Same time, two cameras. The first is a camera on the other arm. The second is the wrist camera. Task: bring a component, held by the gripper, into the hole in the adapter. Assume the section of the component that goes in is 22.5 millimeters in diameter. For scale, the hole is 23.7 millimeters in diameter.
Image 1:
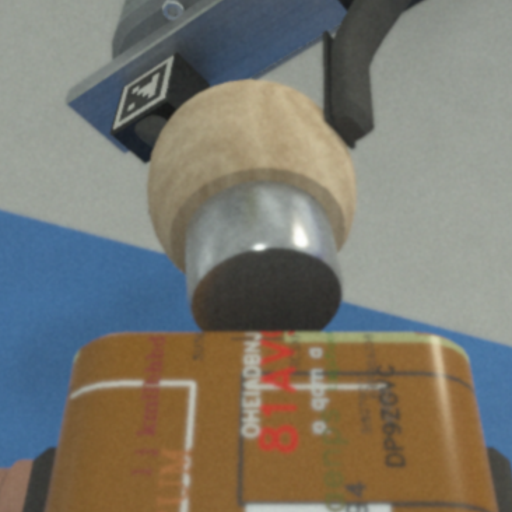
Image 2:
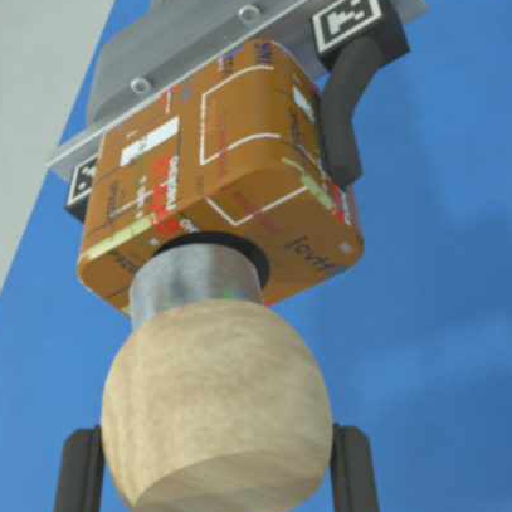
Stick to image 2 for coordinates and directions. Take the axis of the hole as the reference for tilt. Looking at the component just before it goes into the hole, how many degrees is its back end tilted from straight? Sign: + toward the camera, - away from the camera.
-2°
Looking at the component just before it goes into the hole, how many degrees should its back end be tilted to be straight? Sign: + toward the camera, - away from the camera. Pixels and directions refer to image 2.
+2°
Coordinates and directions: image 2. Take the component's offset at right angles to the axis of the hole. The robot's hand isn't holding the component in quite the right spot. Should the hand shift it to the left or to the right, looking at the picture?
It should shift it to the right.
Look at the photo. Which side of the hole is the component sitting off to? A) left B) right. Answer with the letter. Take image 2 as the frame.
A
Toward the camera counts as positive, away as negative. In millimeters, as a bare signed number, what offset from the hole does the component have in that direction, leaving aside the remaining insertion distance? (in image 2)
8.7
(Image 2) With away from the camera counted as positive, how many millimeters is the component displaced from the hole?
-8.7 mm
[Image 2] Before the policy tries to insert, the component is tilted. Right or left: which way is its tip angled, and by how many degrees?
Left, 10 degrees
